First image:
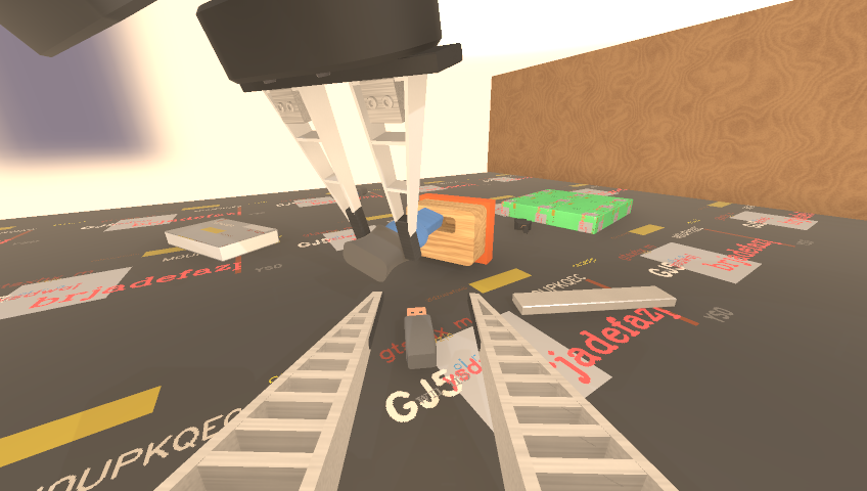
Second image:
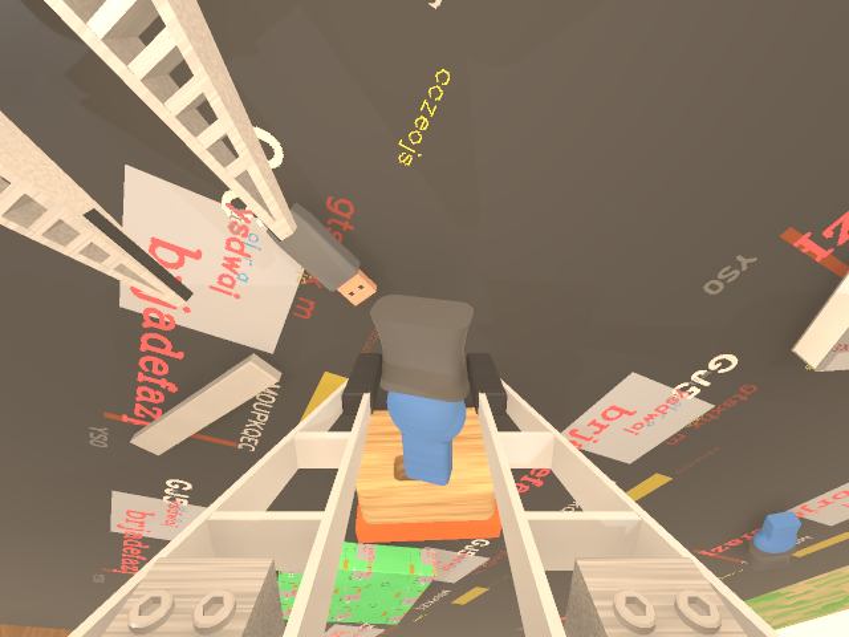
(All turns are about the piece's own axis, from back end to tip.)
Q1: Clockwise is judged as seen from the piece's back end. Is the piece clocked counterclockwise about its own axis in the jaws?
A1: No

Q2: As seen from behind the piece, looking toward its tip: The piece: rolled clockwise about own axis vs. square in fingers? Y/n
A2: Yes

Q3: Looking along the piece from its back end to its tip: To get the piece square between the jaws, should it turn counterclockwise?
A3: Yes

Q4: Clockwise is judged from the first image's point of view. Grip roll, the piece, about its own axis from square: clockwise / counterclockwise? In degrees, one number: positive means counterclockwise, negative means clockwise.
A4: -16
